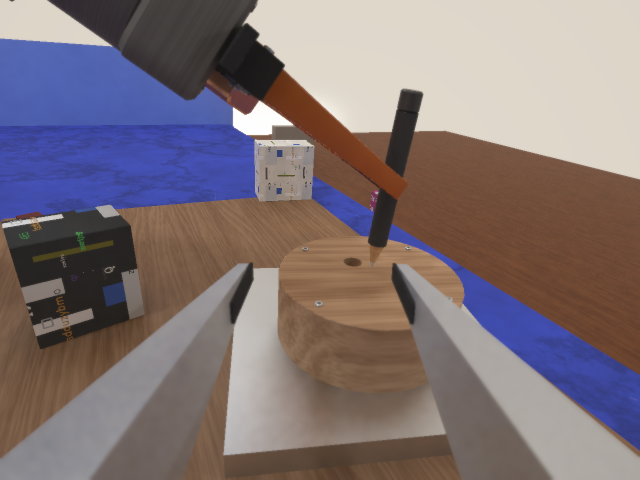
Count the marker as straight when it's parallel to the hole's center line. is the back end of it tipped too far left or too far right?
right
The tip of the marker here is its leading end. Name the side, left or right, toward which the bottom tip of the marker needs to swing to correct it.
right
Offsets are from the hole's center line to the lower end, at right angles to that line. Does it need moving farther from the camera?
Yes.
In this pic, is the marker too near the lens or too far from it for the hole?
Too near
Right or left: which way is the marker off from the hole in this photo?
It's off to the right.
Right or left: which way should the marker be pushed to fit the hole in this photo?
It should be pushed to the left.
